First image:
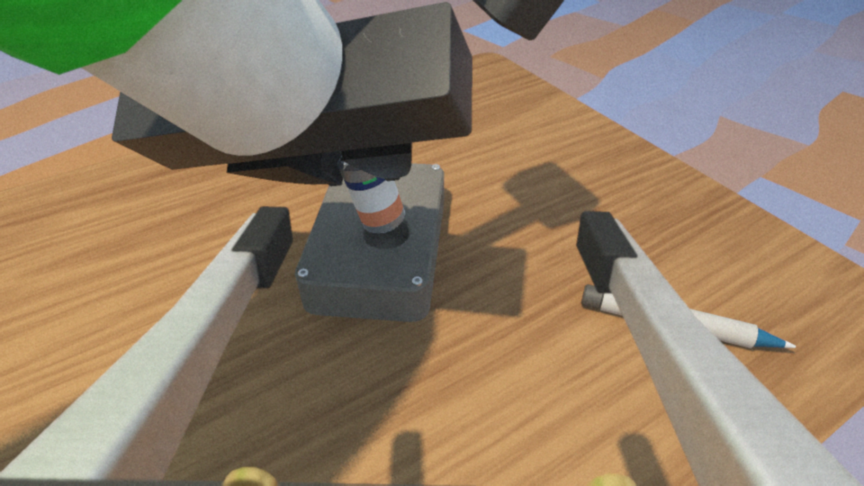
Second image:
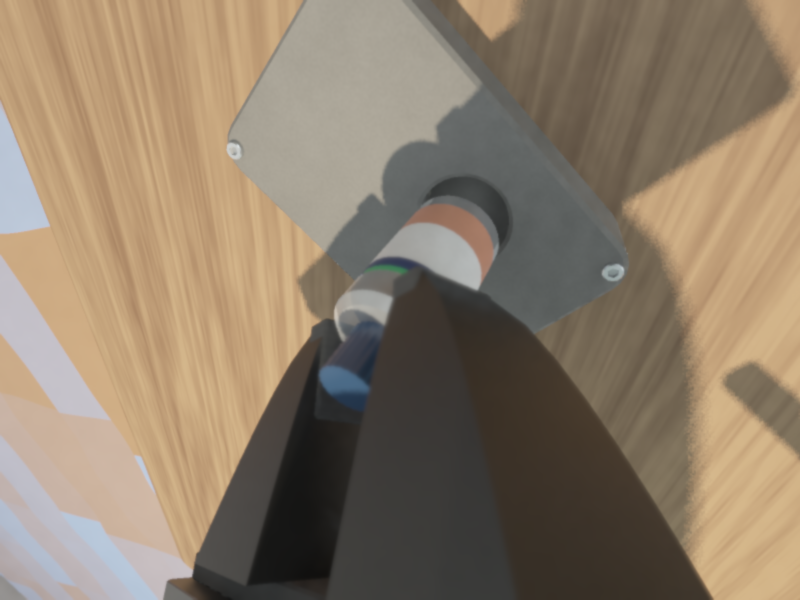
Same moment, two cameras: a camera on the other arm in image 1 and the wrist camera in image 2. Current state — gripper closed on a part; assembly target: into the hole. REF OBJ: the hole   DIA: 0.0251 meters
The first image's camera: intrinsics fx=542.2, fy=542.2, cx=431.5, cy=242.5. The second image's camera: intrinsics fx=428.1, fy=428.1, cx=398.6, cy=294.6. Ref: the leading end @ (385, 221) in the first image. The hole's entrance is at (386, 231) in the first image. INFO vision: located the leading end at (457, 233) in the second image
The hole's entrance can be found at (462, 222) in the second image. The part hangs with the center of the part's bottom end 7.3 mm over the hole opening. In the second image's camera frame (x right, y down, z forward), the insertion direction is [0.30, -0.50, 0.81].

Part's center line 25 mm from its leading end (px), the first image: (370, 183)
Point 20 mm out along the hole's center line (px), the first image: (383, 202)
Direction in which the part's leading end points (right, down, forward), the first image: [0.24, 0.73, 0.64]
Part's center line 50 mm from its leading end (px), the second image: (360, 370)
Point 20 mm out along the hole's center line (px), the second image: (447, 253)
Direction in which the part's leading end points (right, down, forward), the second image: [0.45, -0.60, 0.66]
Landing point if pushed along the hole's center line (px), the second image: (462, 223)
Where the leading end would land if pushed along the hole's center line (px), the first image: (386, 231)
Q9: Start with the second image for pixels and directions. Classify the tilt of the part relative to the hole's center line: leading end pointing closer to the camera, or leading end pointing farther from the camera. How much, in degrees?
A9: Closer, 12°
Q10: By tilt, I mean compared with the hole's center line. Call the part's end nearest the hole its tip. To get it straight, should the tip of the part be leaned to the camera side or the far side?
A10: Lean it 12° to the far side.
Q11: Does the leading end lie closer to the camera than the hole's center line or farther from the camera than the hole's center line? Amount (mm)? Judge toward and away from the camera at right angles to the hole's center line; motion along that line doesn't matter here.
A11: 0 mm
